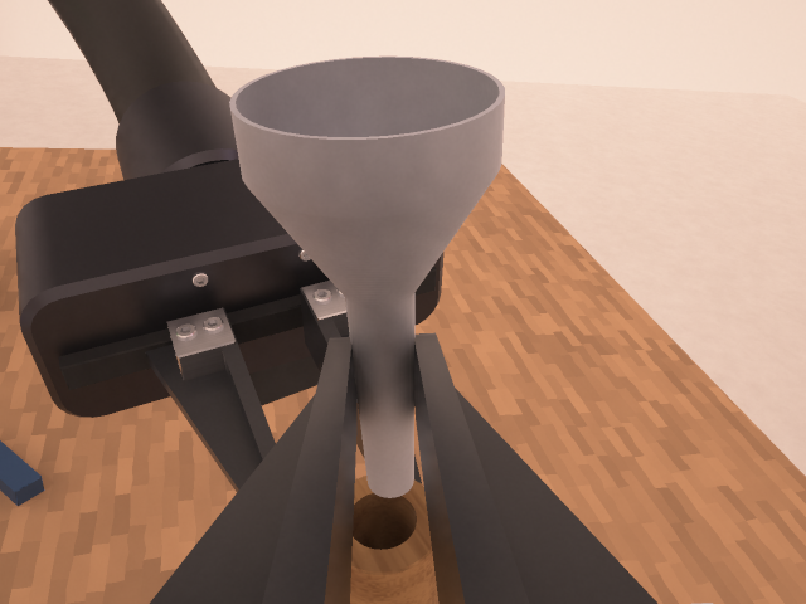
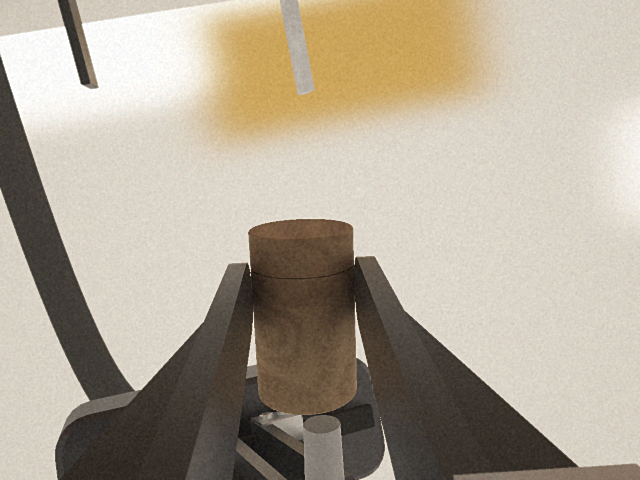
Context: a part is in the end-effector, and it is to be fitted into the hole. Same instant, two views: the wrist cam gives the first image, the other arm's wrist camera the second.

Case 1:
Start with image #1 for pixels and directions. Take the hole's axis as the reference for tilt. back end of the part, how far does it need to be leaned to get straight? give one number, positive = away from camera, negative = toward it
-3°
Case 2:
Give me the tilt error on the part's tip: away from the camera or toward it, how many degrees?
Toward the camera, 3°
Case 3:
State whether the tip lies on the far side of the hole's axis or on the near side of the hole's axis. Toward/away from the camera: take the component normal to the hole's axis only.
far side
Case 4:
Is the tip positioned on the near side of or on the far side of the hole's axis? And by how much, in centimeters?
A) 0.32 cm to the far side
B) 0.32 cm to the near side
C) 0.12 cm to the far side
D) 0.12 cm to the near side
A
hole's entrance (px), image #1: (382, 519)
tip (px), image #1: (390, 479)
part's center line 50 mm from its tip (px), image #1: (378, 264)
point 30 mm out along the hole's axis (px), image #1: (375, 414)
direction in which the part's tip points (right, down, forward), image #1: [0.03, 0.84, 0.55]
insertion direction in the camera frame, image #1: [0.02, 0.81, 0.59]
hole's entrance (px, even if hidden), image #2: (307, 390)
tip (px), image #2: (321, 423)
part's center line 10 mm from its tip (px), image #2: (323, 460)
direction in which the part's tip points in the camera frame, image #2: [-0.05, -0.98, -0.17]
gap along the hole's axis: 0.82 cm
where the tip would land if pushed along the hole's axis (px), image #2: (320, 394)
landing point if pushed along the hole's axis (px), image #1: (392, 505)
